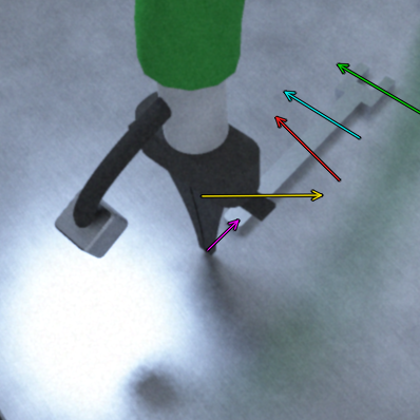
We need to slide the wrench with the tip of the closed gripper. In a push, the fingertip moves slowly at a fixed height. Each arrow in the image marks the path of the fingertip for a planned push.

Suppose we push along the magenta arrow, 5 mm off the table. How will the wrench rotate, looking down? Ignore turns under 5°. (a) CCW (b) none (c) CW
b
